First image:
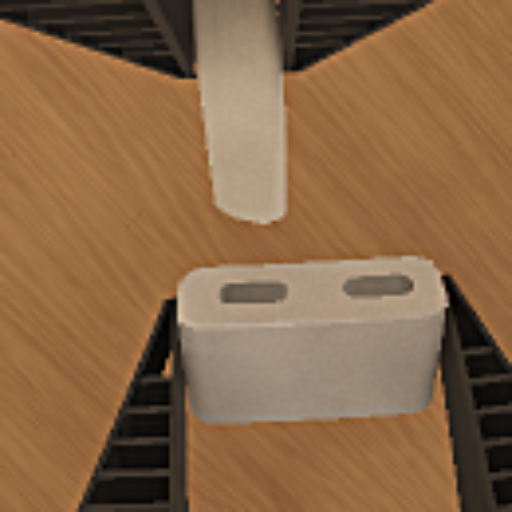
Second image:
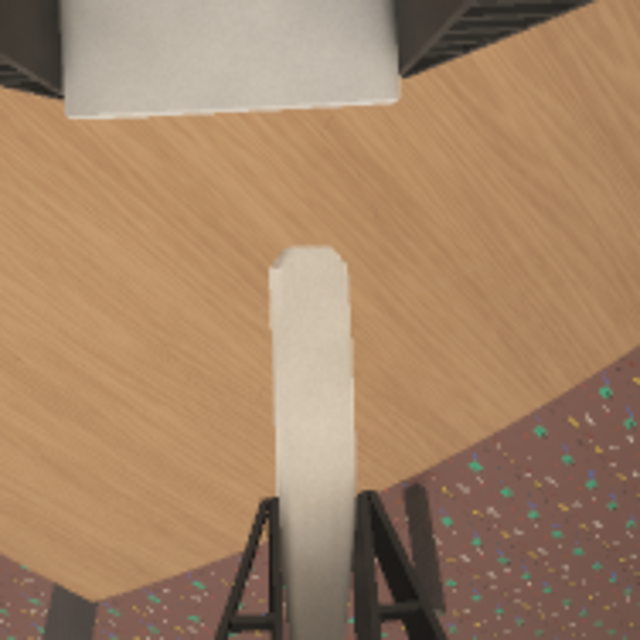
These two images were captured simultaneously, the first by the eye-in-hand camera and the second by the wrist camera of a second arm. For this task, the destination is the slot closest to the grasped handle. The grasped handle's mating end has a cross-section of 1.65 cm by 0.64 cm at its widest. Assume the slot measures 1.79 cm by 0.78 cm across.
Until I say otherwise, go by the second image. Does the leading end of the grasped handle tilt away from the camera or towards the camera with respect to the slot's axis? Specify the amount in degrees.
18° away

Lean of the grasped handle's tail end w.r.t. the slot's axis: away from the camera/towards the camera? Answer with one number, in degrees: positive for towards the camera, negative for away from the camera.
18

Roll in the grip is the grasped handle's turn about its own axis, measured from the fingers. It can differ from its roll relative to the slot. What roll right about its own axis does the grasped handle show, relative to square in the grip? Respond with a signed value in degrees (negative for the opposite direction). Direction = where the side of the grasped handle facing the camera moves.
17

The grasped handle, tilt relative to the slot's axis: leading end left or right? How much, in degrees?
2° left

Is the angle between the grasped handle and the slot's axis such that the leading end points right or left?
Left

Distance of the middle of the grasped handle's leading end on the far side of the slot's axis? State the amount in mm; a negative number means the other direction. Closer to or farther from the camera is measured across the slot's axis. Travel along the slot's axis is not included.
-4.8

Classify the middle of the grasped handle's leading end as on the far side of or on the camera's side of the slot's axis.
Camera's side

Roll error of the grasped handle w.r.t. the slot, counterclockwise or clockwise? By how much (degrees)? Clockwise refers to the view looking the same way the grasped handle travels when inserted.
17° clockwise
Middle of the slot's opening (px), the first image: (253, 292)
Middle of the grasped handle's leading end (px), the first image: (251, 214)
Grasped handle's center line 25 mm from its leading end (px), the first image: (245, 143)
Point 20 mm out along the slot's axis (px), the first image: (250, 229)
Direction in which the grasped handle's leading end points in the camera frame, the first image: [0.13, 0.69, 0.71]
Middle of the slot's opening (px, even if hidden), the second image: (303, 105)
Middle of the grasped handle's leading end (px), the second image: (307, 247)
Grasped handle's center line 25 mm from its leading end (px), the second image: (313, 372)
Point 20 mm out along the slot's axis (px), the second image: (306, 203)
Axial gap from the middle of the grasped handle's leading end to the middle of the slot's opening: 28.1 mm
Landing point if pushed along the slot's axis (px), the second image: (302, 107)
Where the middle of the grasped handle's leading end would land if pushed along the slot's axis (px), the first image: (256, 305)

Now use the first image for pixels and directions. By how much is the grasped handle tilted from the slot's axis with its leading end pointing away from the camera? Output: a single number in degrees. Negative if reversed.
18

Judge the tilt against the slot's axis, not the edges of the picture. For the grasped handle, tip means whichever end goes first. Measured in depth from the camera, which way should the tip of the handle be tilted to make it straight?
Toward the camera
